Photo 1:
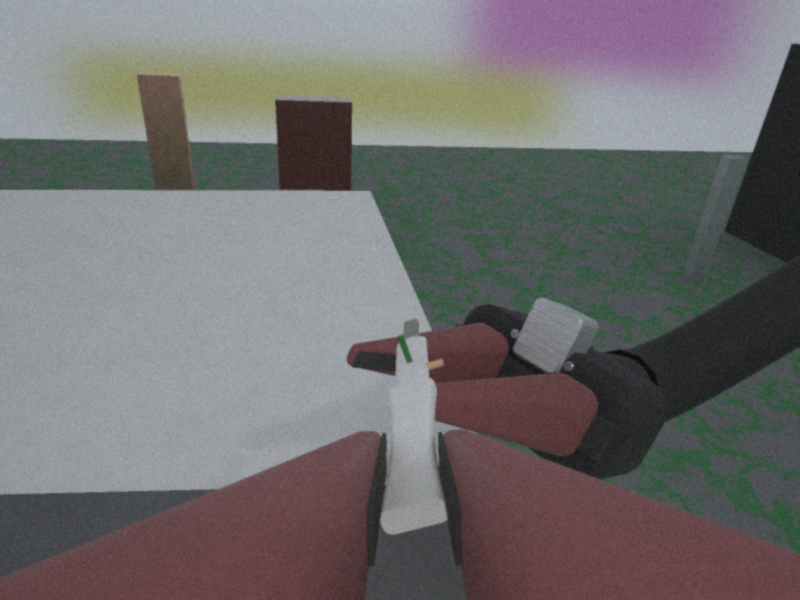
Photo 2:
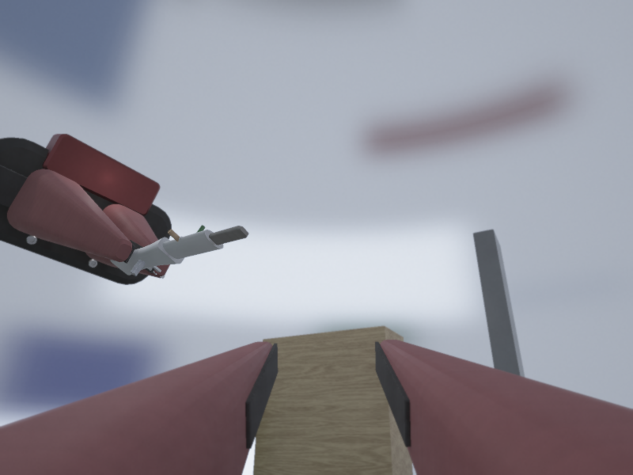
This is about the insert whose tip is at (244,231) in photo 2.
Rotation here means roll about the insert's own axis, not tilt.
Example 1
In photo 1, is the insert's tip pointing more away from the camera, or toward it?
Away

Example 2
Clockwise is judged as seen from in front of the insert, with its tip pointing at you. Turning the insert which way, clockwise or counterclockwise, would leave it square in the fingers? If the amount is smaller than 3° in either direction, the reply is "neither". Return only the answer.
Counterclockwise

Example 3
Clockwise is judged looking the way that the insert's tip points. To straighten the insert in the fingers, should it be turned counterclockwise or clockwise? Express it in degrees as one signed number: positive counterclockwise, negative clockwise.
-17

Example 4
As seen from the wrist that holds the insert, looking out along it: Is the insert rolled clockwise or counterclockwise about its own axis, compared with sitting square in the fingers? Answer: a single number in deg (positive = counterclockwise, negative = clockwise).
17

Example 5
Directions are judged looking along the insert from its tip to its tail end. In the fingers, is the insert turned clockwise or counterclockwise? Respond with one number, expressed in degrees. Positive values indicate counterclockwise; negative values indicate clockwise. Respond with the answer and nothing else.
-17
